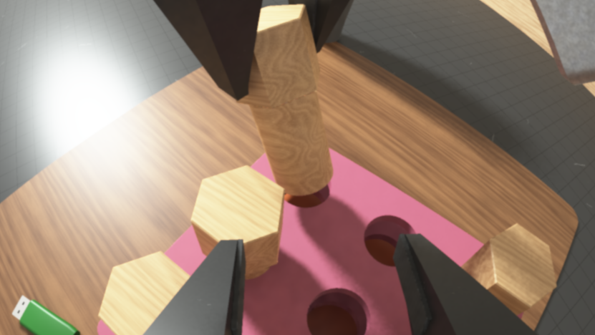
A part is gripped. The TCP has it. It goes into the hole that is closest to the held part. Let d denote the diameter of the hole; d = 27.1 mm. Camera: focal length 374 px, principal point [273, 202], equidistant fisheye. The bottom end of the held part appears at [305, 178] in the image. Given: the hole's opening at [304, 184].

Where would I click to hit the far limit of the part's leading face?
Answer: [308, 162]
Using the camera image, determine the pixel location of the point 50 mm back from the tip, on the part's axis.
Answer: [277, 80]
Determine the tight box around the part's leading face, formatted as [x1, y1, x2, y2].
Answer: [280, 162, 329, 195]
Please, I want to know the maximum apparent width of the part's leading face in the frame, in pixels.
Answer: 50 px
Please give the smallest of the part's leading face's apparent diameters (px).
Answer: 31 px
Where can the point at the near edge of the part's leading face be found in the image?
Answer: [300, 195]
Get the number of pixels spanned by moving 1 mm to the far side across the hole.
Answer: 1.7
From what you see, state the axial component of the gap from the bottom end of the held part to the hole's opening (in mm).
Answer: 12.9 mm
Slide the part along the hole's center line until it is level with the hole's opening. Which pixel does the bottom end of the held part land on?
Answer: [302, 194]
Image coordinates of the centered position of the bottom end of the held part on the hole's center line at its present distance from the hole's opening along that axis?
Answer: [306, 168]
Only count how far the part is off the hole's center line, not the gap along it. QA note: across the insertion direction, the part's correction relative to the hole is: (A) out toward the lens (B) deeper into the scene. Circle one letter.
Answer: B
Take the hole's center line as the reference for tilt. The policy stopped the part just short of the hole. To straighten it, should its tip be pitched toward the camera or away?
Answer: Its tip should be pitched away from the camera.
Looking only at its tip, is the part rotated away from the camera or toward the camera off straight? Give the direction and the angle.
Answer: Toward the camera, 12°
